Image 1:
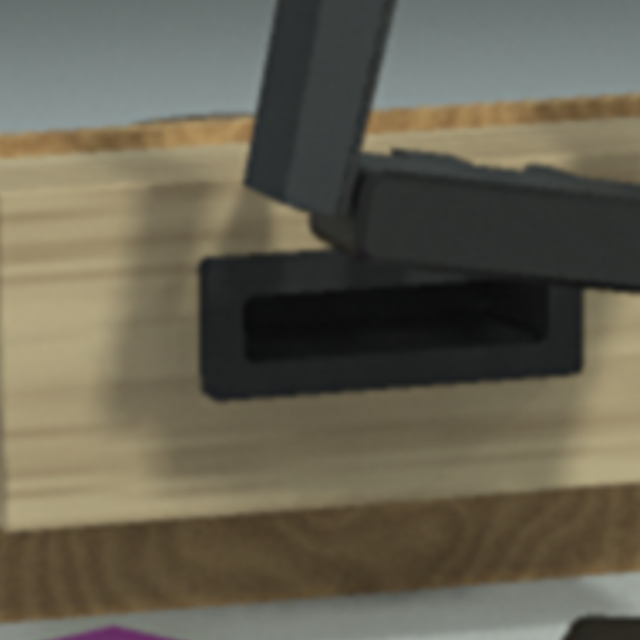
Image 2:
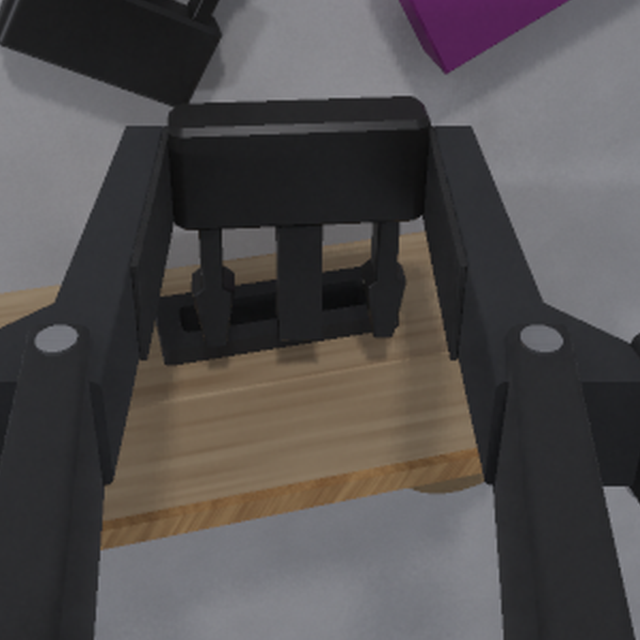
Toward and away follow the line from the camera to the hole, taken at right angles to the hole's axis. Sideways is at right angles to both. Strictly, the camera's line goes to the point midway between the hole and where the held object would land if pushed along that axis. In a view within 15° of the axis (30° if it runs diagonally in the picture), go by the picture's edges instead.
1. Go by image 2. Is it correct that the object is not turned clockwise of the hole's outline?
No
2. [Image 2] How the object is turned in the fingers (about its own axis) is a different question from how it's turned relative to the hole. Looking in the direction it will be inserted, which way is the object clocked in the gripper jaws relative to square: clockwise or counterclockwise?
Counterclockwise
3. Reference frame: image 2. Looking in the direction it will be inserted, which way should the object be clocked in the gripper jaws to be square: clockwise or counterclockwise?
Clockwise
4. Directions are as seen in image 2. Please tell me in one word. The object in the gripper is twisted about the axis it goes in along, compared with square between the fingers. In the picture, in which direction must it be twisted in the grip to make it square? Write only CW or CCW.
CW
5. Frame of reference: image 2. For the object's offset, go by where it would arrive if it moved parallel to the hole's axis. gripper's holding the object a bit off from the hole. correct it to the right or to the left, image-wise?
to the left
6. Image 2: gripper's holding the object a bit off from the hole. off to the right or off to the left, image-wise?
to the right
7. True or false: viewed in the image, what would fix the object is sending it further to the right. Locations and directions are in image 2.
False
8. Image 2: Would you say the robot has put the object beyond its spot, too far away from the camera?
No
